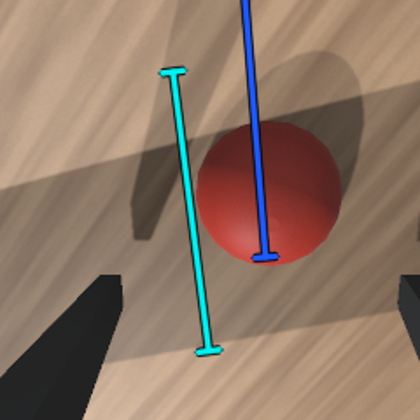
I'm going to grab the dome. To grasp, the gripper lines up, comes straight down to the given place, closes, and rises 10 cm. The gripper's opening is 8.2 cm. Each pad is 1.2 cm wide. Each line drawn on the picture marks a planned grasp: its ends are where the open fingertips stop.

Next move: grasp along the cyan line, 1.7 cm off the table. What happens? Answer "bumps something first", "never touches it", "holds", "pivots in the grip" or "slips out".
never touches it
